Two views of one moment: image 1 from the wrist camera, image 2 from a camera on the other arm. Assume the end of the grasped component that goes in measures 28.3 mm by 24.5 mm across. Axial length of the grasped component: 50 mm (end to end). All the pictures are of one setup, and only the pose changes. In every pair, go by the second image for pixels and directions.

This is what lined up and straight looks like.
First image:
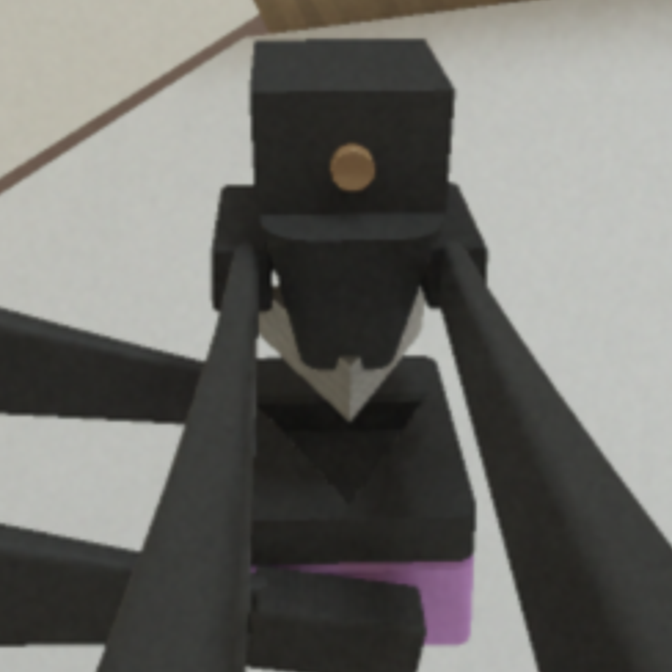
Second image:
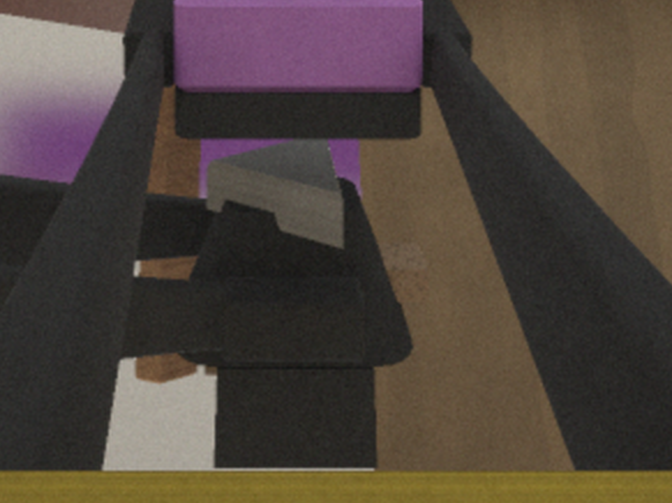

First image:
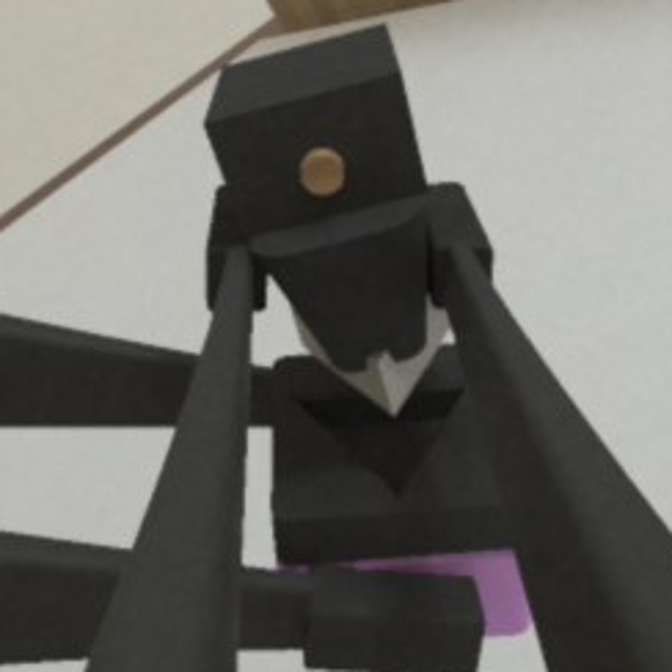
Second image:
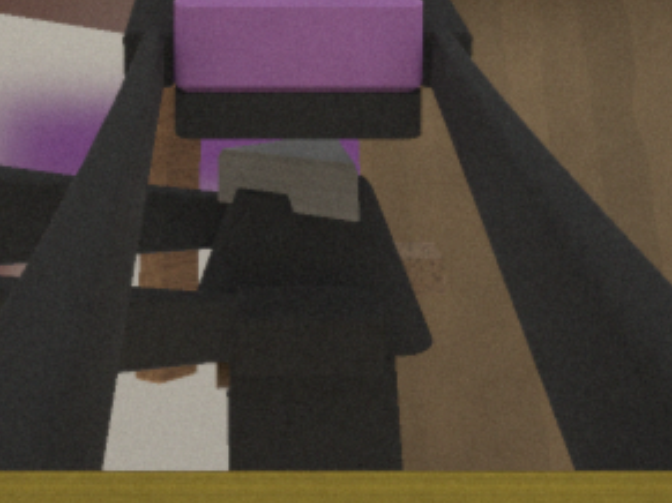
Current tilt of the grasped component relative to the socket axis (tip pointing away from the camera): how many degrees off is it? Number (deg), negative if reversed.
12
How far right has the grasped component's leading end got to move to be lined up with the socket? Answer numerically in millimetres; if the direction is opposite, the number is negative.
-2.1
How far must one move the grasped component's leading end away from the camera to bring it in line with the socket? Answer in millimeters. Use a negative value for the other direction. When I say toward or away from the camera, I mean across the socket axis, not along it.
-1.0

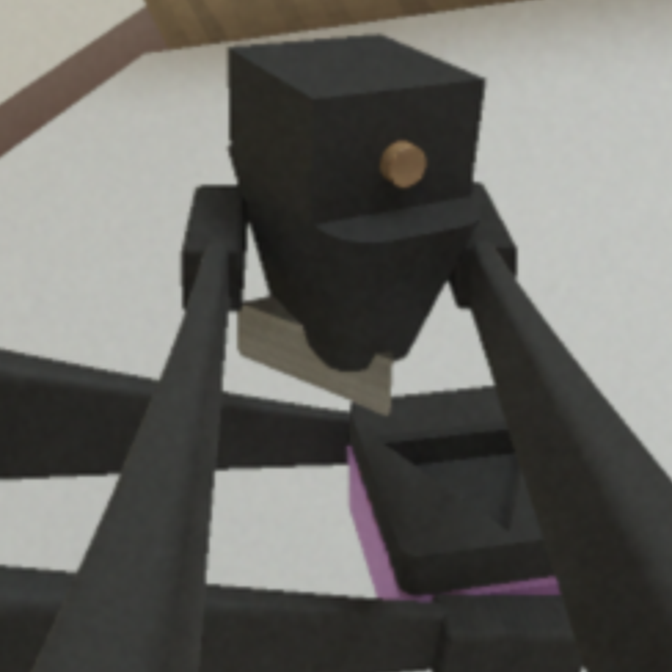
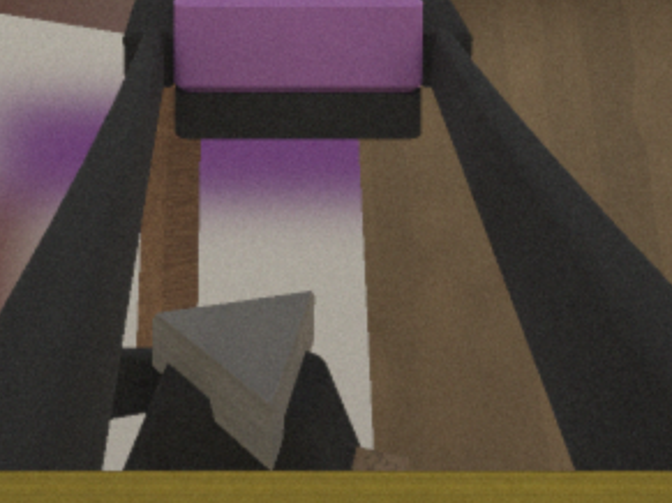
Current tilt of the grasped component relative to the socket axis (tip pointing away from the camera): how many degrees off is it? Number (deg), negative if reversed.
-2
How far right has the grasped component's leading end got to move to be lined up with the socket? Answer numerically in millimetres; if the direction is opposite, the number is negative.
7.9
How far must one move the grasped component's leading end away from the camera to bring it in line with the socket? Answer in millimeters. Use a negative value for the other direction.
27.4

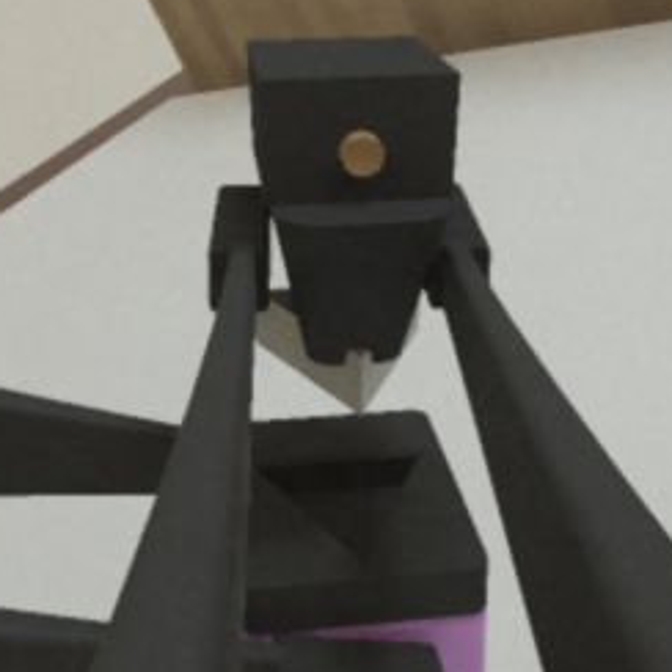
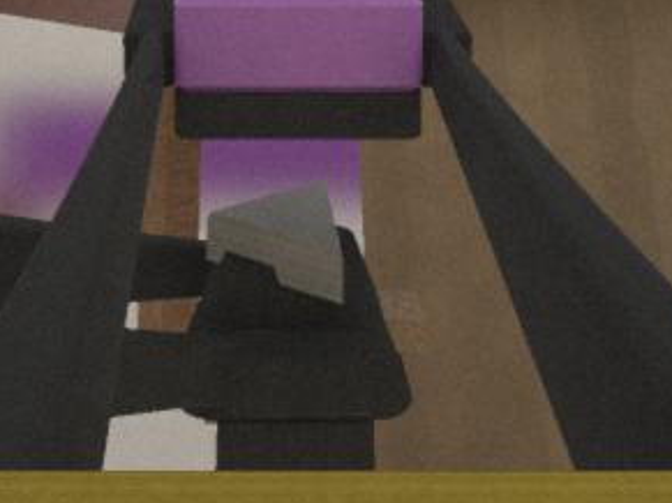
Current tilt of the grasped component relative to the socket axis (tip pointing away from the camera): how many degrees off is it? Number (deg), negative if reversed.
0
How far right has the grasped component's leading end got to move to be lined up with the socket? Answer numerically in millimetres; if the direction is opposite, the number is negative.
0.0
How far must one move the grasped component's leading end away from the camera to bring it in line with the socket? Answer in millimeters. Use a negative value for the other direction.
0.0
